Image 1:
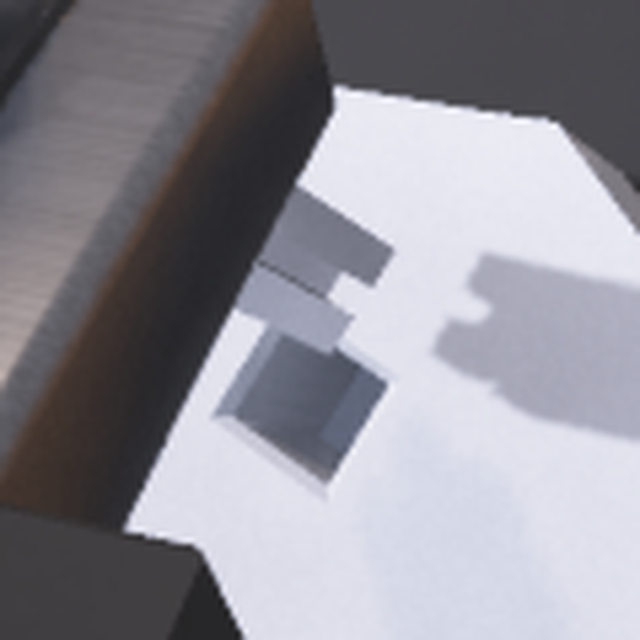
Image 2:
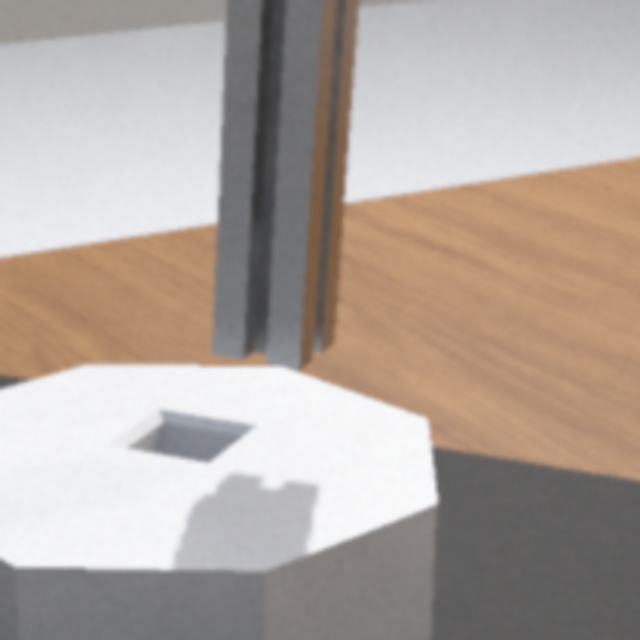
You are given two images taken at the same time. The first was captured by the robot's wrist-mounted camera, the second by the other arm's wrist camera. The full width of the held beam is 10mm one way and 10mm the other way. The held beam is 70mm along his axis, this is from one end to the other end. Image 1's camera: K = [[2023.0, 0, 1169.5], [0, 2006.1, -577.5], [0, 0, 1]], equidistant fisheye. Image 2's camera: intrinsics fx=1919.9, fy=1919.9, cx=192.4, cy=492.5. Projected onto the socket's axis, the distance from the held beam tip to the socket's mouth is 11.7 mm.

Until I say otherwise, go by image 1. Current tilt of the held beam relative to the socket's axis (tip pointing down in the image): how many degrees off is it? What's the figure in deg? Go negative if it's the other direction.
+3

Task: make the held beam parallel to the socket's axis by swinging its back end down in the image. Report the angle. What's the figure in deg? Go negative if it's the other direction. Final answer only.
+3

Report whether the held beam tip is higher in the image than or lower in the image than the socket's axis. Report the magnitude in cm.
1.1 cm higher

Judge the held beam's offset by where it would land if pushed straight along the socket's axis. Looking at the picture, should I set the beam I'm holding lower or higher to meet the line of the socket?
lower

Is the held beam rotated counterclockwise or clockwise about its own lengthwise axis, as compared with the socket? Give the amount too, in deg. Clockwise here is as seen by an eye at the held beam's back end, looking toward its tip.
1° counterclockwise

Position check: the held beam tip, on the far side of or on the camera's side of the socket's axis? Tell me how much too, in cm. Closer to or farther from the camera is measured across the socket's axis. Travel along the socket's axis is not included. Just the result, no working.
0.3 cm to the camera's side
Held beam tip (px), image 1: (313, 269)
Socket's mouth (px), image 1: (304, 399)
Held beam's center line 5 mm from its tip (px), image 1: (289, 255)
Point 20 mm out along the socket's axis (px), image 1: (198, 369)
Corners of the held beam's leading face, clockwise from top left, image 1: (298, 184), (396, 250), (330, 355), (232, 287)
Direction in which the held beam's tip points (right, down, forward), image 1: [-0.02, 0.58, 0.82]
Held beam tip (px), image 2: (273, 348)
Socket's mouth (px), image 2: (183, 435)
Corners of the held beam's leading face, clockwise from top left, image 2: (211, 353), (250, 326), (334, 343), (298, 371)
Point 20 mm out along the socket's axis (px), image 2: (180, 261)
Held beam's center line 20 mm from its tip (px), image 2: (284, 164)
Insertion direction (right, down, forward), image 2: [0.01, 0.92, 0.39]
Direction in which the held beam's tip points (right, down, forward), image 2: [-0.04, 0.91, 0.41]
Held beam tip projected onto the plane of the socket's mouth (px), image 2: (273, 450)
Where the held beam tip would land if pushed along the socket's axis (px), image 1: (368, 292)

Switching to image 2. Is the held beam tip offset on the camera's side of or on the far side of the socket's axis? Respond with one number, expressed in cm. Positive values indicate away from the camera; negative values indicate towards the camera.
-0.5

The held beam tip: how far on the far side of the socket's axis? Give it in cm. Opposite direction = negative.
-0.5
